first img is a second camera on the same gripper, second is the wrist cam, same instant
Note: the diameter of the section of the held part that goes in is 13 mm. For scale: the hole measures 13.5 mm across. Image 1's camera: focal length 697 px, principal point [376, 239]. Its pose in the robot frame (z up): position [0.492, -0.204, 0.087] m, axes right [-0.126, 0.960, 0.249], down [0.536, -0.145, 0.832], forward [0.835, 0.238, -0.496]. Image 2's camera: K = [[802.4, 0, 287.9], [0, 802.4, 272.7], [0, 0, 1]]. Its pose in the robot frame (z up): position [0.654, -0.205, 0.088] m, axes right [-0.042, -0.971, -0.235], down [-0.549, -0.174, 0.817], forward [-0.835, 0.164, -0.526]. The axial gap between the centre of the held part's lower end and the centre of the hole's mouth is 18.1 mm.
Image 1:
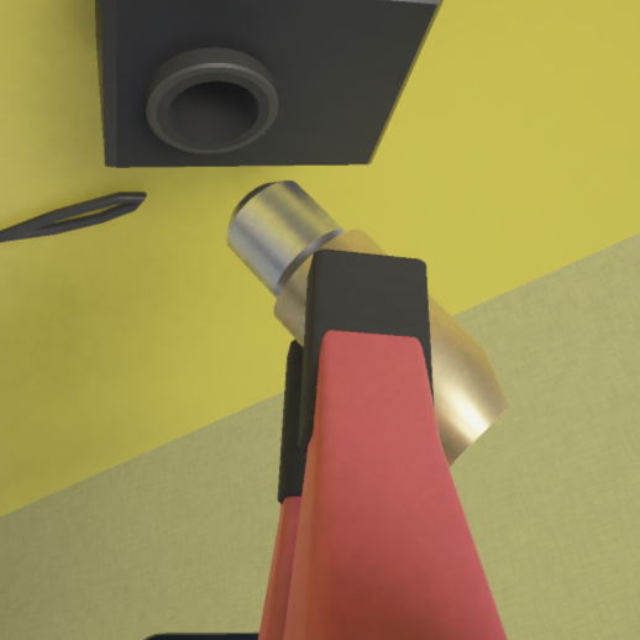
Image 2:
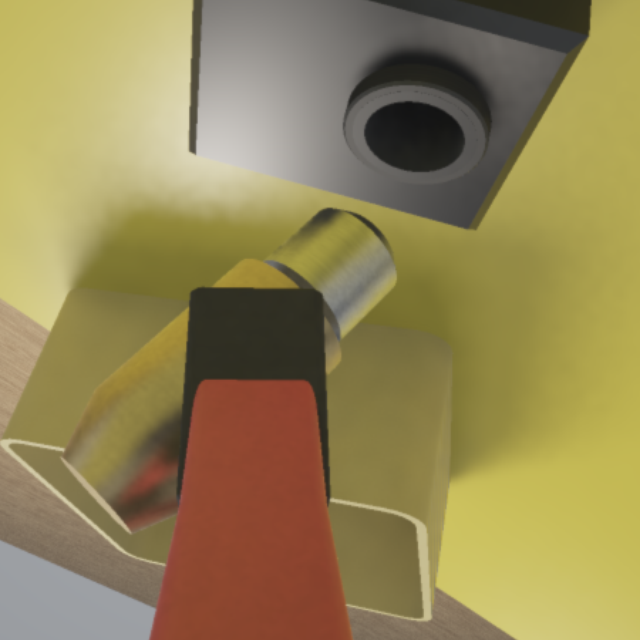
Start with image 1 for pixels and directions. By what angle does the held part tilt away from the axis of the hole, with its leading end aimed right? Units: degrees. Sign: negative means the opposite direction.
-29
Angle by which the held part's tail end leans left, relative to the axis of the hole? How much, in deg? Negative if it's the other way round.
-29
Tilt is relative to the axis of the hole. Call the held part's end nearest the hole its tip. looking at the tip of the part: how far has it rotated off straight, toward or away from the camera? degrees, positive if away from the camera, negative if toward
-3°
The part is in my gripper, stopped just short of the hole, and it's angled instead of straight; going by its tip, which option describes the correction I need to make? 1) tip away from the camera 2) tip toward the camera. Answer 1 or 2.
1
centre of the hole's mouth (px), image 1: [214, 113]
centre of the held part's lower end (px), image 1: [255, 207]
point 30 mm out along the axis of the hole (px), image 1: [245, 284]
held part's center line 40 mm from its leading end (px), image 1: [462, 420]
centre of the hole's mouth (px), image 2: [413, 138]
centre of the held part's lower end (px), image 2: [364, 241]
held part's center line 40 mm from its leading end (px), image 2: [116, 475]
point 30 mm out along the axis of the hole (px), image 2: [373, 329]
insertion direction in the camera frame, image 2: [0.24, -0.82, 0.53]
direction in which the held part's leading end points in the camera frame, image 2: [0.68, -0.62, 0.39]
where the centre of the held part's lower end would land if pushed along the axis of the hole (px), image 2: [389, 134]
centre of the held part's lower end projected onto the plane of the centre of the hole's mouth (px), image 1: [236, 111]
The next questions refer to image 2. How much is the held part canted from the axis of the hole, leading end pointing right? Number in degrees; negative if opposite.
29
